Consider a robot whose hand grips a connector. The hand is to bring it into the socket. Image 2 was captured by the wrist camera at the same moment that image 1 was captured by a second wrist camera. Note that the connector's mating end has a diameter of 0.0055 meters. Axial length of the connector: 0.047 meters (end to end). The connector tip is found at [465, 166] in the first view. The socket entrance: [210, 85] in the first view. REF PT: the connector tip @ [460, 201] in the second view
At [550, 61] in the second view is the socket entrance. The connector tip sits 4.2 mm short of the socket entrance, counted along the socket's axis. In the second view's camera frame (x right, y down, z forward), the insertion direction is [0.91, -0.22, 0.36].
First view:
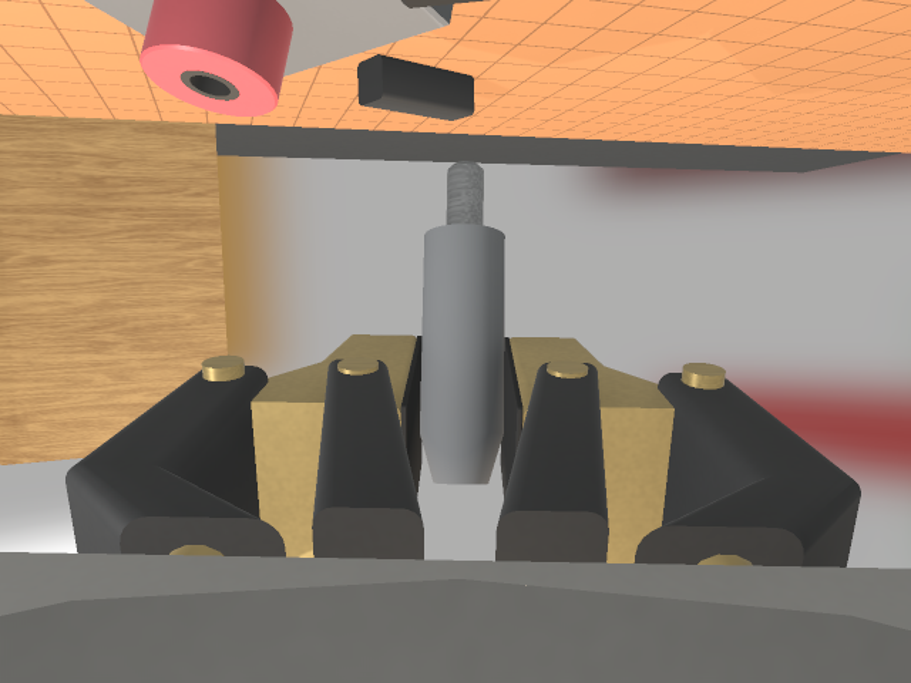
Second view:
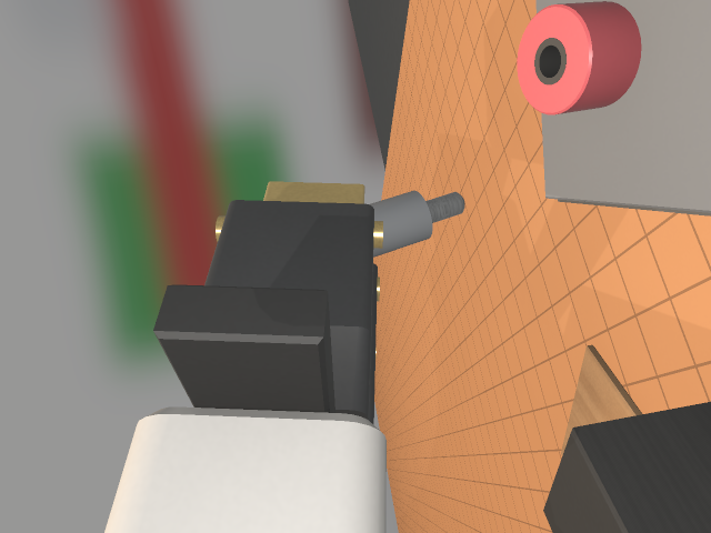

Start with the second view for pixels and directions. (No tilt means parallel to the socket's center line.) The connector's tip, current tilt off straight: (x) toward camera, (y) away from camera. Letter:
x

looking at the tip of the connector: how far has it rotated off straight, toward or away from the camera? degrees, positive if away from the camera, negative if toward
-5°

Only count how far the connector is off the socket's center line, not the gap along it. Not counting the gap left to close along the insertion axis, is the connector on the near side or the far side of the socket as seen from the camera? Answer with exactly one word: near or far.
far

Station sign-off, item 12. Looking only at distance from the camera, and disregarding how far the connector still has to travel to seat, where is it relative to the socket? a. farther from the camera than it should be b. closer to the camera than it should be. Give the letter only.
a

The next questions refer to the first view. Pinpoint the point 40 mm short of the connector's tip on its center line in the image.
[461, 434]

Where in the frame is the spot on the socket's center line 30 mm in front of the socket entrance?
[165, 284]

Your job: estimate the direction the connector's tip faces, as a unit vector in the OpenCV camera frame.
[0.02, -0.99, 0.15]

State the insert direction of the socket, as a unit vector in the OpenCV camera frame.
[0.16, -0.98, 0.15]

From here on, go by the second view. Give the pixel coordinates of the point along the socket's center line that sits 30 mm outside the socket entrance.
[409, 76]

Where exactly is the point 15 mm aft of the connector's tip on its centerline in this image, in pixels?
[405, 219]

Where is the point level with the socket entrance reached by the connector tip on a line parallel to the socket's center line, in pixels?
[475, 198]

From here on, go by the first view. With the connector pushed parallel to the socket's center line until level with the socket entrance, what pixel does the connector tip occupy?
[470, 139]

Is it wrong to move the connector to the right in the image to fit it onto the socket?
Yes

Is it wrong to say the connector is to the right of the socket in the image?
No
